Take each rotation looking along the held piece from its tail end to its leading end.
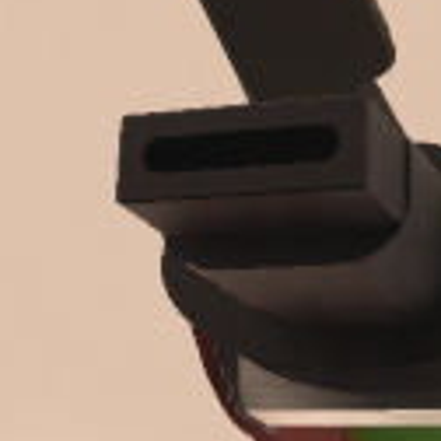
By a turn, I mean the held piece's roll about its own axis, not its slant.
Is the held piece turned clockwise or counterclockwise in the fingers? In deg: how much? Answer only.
21° counterclockwise
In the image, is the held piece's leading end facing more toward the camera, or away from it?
toward
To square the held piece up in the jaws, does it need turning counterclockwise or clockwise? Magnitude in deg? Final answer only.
21° clockwise
